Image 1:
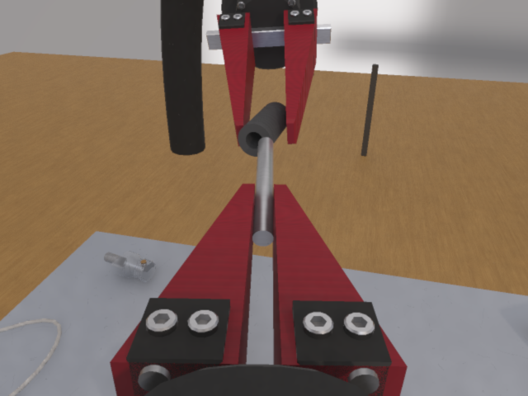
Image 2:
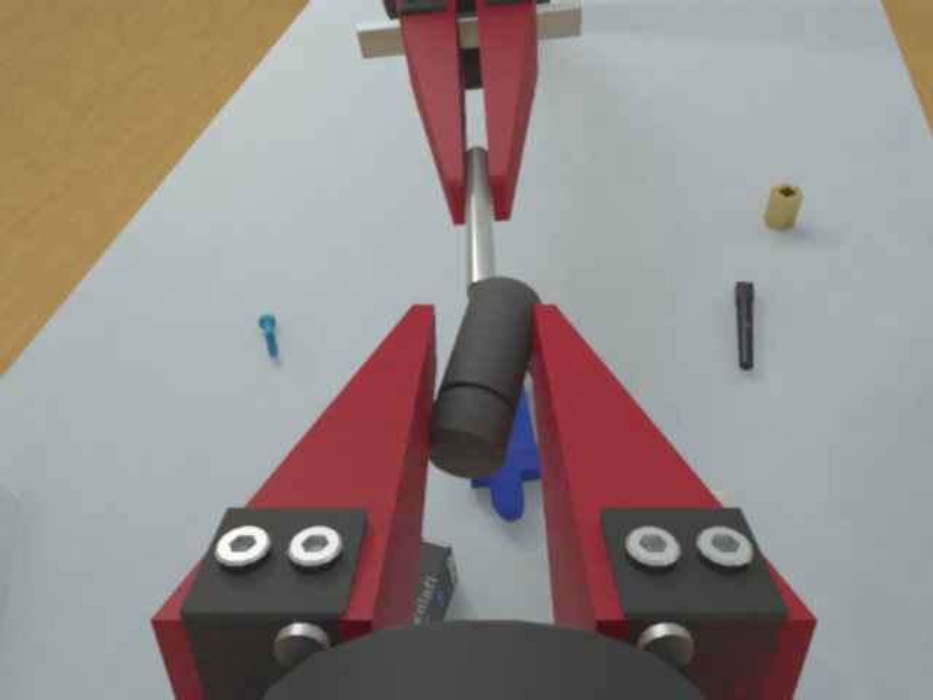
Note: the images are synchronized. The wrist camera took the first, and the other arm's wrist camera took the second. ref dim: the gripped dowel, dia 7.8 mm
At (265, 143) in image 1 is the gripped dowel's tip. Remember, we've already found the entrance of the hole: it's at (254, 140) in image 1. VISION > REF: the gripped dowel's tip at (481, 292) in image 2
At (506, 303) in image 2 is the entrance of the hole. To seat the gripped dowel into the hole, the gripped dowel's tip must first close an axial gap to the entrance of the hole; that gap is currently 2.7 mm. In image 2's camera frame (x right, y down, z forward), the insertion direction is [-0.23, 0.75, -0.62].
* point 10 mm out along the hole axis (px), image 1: (248, 147)
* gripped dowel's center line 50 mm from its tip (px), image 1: (264, 202)
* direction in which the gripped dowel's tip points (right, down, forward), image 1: [0.00, -0.59, 0.81]
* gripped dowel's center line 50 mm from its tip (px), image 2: (478, 192)
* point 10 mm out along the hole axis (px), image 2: (514, 275)
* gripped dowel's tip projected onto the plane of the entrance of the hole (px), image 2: (479, 300)
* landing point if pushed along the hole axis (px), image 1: (267, 142)
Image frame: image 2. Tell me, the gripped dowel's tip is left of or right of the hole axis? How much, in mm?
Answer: left, 6.7 mm
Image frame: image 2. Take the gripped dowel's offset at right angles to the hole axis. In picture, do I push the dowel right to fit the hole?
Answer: Yes
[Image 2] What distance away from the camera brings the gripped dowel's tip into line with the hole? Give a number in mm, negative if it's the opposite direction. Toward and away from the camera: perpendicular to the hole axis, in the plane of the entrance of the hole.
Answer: -2.0
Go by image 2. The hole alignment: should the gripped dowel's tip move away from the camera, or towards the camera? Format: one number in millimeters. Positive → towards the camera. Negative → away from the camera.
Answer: +2.0
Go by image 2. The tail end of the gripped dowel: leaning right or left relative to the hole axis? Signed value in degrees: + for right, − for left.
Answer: -12.4
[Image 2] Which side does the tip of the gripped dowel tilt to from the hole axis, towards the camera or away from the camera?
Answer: towards
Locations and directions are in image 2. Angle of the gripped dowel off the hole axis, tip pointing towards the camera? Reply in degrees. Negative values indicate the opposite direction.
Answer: +11.7
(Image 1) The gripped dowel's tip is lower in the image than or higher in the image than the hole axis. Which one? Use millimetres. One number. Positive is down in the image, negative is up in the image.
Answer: +0.2
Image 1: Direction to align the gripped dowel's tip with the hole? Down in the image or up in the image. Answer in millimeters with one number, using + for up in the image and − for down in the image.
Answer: +0.2
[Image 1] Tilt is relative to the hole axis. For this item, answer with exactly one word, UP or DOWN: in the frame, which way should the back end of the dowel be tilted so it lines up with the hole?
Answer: UP
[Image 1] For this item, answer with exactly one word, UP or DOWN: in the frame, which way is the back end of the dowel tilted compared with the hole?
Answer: DOWN
